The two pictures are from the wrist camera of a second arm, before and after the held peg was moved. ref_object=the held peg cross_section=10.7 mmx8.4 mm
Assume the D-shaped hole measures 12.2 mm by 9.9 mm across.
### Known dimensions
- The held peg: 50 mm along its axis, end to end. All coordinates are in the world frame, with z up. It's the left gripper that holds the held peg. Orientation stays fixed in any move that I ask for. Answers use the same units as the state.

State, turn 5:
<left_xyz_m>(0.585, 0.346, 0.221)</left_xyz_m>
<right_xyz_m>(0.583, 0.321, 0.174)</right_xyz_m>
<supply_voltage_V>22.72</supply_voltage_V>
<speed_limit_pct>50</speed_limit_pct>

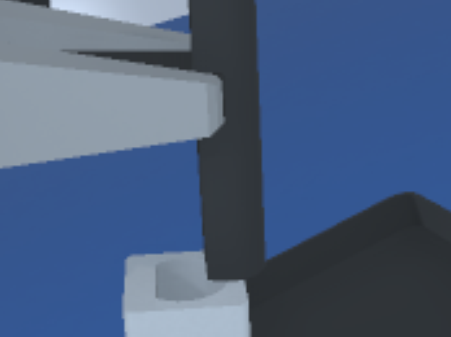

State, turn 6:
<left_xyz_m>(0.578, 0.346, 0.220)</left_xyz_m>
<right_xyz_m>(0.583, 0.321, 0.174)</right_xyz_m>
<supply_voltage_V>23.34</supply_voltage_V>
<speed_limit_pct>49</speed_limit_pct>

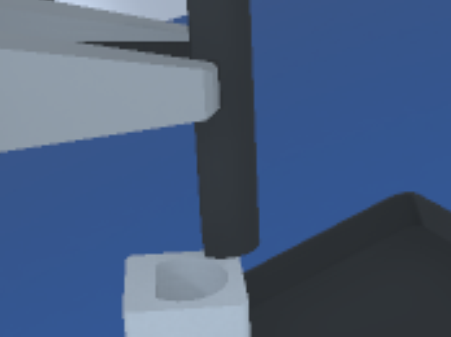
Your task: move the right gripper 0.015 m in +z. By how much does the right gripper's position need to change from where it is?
(0.000, 0.000, 0.015)
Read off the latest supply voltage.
23.34 V
